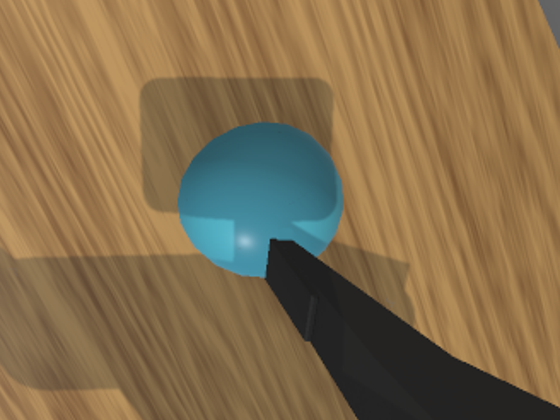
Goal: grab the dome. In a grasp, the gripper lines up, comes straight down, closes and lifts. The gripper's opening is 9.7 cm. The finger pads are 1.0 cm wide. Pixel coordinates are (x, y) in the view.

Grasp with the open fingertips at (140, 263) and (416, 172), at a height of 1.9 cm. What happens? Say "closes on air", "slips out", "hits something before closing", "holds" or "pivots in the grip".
slips out
